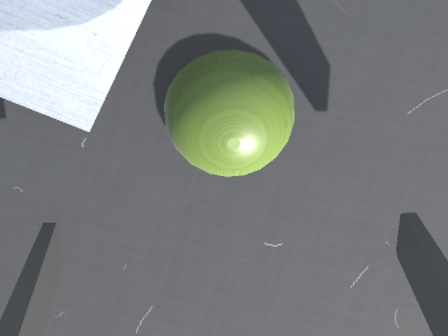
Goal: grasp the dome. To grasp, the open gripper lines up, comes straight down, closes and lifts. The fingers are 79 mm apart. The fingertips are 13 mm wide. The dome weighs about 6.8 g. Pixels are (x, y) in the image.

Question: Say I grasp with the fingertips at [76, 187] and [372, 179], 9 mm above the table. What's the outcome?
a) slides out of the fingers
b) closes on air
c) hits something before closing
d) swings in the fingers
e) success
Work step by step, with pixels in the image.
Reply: Way in: clear.
The fingers overlap it by 5 mm from their tips.
They meet a corner or a slope.
That's too steep for friction to hold.
Answer: a
